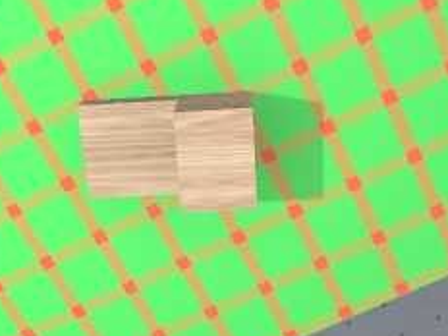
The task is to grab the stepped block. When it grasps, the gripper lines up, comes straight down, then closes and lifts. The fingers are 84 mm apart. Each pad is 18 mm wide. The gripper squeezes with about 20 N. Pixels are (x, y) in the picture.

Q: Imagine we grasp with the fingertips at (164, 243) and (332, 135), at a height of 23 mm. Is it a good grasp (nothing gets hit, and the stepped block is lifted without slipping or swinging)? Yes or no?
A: No
